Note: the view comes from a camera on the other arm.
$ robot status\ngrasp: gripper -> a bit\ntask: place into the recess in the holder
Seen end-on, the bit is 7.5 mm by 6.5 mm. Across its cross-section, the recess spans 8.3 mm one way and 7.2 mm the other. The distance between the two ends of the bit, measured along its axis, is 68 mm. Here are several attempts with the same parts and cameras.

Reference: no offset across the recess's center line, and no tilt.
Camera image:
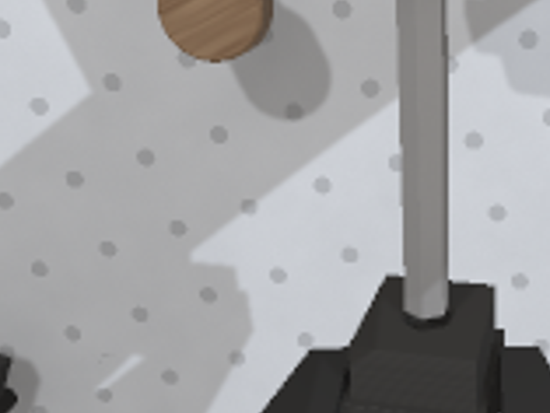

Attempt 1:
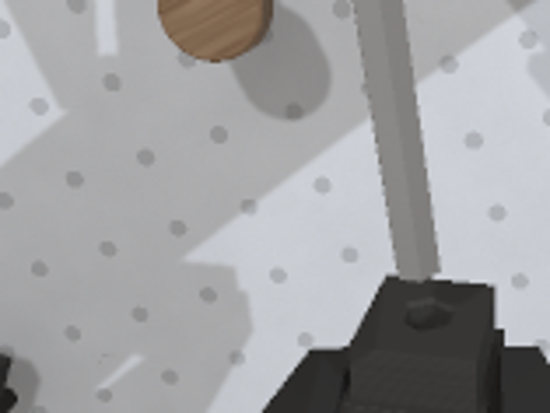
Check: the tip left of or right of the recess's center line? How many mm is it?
Left, 1 mm
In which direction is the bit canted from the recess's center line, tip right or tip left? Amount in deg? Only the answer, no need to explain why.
Right, 6.5°
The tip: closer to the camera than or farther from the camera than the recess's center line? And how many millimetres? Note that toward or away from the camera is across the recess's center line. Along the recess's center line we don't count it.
Closer, 4 mm
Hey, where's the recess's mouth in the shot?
(427, 313)
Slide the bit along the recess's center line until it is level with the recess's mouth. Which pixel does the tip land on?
(419, 328)

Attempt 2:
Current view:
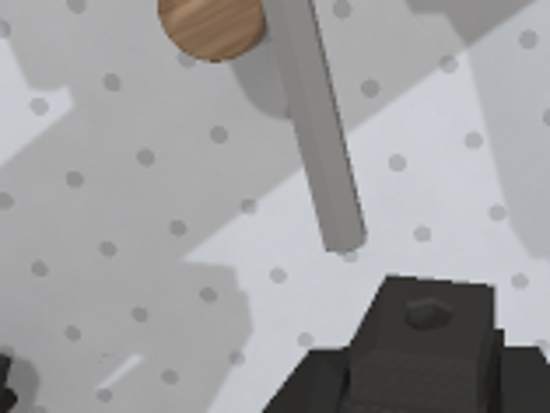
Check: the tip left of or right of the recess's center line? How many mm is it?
Left, 13 mm
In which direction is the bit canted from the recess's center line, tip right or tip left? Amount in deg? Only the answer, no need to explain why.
Right, 9.3°
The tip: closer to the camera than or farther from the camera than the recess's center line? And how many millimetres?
Farther, 4 mm
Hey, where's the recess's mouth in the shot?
(427, 313)
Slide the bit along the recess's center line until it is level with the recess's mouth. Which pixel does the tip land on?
(350, 304)

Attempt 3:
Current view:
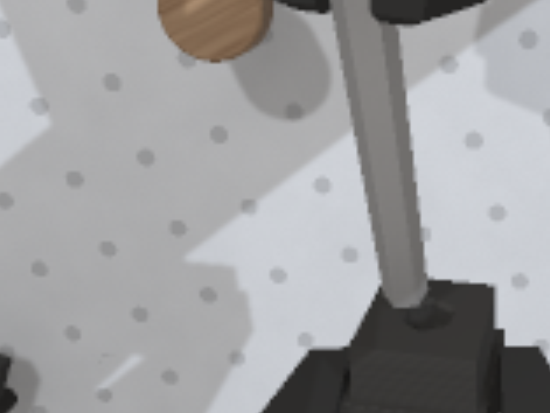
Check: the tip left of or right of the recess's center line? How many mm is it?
Left, 3 mm
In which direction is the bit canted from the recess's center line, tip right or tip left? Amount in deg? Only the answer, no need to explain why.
Right, 3.8°
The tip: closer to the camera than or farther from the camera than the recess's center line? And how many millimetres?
Farther, 3 mm
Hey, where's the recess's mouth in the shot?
(427, 313)
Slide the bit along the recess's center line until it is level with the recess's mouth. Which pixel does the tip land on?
(406, 305)

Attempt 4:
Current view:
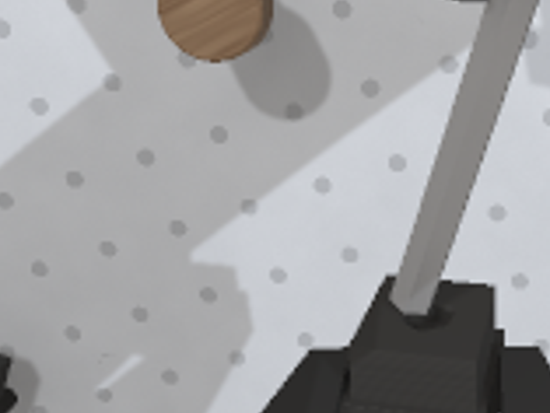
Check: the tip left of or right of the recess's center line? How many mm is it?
Left, 3 mm
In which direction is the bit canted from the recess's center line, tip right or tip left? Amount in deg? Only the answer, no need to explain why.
Left, 16.9°
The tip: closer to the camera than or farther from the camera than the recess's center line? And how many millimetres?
Farther, 2 mm
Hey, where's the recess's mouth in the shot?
(427, 313)
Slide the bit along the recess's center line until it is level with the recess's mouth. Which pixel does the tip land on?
(410, 308)

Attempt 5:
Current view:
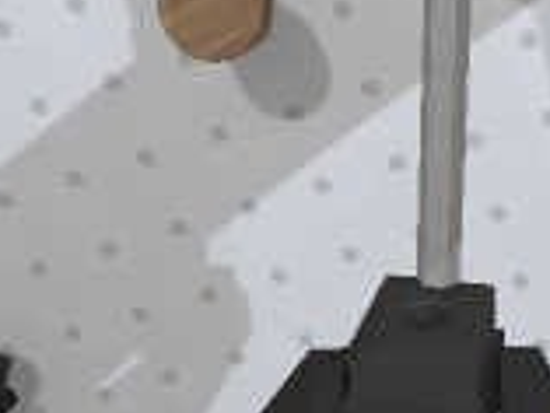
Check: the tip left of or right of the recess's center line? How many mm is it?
Right, 2 mm
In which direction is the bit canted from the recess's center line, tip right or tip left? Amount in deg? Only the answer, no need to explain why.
Left, 2.5°
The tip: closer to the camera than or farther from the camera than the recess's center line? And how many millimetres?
Farther, 5 mm
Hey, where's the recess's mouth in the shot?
(427, 313)
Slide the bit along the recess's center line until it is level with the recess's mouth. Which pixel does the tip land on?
(438, 297)

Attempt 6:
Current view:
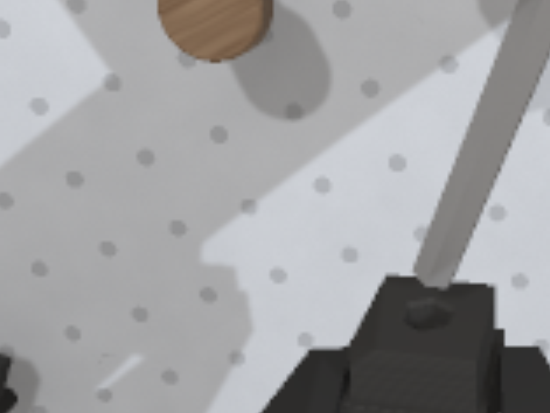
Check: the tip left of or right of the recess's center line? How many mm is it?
Right, 1 mm
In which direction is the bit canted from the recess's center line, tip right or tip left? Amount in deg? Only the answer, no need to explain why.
Left, 18.1°
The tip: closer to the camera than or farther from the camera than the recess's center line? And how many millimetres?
Farther, 3 mm
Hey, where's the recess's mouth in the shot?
(427, 313)
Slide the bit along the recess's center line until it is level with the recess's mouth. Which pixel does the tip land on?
(432, 302)

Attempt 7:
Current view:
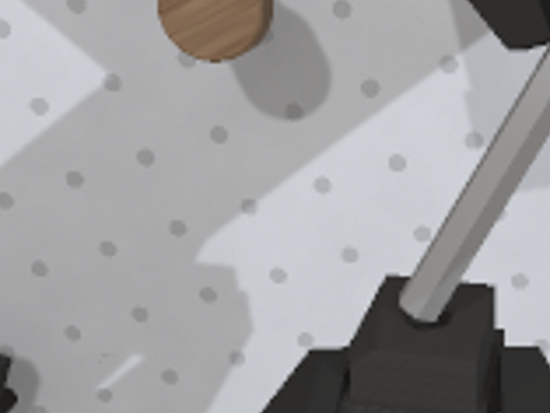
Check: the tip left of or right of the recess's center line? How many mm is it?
Left, 2 mm
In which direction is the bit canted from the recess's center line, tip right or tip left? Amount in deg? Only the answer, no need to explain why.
Left, 29.8°
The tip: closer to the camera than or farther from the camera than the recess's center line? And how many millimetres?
Closer, 1 mm
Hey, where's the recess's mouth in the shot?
(427, 313)
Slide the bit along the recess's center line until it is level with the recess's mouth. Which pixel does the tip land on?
(416, 318)
